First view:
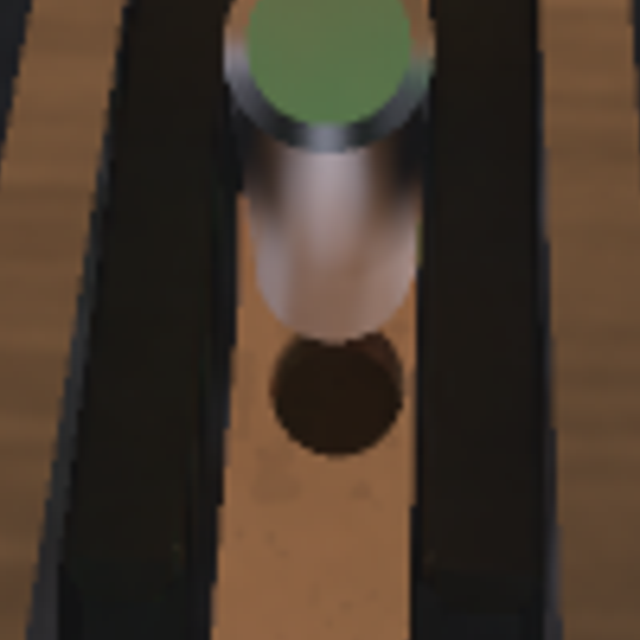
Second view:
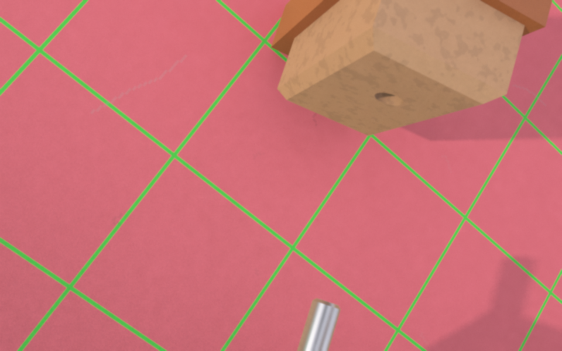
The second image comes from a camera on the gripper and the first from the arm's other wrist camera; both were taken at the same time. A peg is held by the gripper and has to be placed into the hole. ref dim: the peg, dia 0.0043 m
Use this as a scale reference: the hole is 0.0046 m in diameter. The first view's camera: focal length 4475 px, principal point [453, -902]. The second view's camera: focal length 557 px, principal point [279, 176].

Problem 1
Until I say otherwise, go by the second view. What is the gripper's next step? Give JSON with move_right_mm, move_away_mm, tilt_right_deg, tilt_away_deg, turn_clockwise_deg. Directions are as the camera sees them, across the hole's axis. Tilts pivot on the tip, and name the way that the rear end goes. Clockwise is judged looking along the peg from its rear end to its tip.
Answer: {"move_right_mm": 0.0, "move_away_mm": 0.0, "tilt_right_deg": 0, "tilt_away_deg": 0, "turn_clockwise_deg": 0}
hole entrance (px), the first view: [337, 386]
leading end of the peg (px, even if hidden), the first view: [334, 262]
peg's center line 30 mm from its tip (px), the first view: [329, 74]
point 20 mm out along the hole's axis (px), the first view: [335, 315]
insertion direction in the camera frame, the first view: [-0.02, 0.37, 0.93]
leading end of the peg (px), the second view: [327, 301]
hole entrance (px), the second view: [388, 99]
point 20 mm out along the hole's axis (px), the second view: [352, 220]
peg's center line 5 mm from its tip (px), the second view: [317, 335]
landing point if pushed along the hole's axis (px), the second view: [389, 99]
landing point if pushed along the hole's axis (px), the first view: [337, 387]
